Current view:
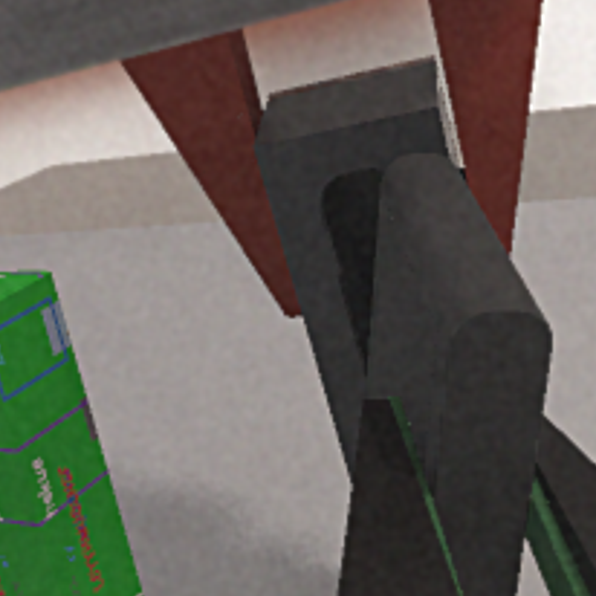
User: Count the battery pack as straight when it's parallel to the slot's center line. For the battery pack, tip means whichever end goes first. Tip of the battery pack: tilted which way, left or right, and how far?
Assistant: 10° to the left
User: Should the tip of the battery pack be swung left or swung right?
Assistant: It should be swung right.
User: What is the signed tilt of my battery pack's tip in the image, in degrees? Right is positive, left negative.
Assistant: -10°
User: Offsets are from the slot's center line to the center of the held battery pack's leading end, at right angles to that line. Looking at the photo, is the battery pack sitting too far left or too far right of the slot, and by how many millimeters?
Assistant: Too far right, 1 mm
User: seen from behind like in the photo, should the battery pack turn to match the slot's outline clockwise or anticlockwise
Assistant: anticlockwise
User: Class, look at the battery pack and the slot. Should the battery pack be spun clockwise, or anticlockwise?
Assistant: anticlockwise
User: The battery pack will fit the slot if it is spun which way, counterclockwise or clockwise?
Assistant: counterclockwise
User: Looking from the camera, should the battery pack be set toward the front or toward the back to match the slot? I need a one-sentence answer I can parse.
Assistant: It should be set toward the back.
